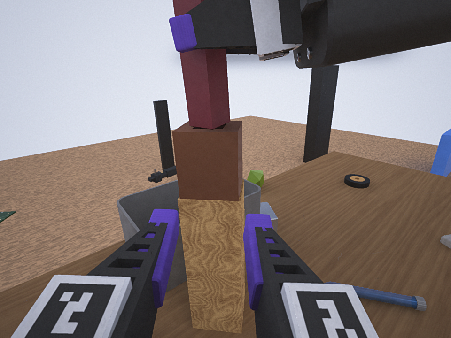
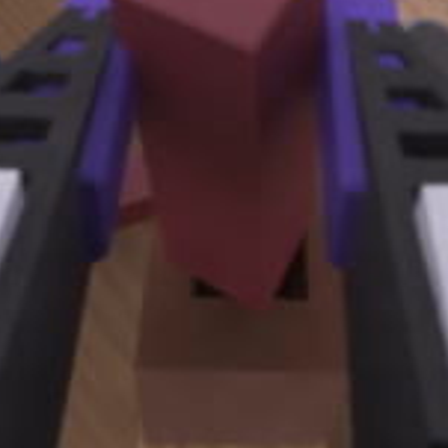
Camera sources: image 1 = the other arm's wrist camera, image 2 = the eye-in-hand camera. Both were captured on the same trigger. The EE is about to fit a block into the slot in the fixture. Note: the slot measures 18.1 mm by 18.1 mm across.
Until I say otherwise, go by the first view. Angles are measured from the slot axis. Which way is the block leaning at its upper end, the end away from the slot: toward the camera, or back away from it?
Toward the camera

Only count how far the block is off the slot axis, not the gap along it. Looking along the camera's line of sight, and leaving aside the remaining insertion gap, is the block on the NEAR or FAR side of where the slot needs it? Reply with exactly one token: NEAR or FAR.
NEAR

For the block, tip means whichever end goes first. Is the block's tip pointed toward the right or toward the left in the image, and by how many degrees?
Toward the right, 2°

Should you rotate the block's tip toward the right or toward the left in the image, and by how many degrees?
Toward the left, 2°
